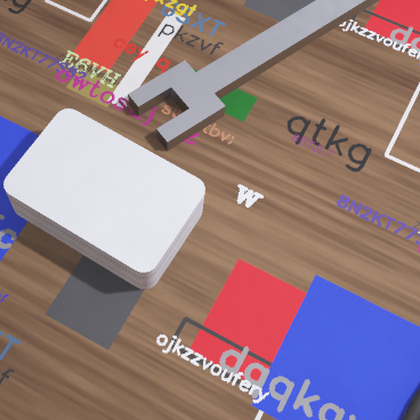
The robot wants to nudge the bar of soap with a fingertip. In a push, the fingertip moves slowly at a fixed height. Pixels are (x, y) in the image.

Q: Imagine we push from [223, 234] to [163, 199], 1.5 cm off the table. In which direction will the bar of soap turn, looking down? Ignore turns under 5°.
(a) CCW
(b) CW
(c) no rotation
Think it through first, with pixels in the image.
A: In the image, it goes mostly left.
The center of mass is at [106, 197].
The push's line passes above the center of mass.
Pushing left, above the center of mass, turns it counterclockwise.
Answer: a
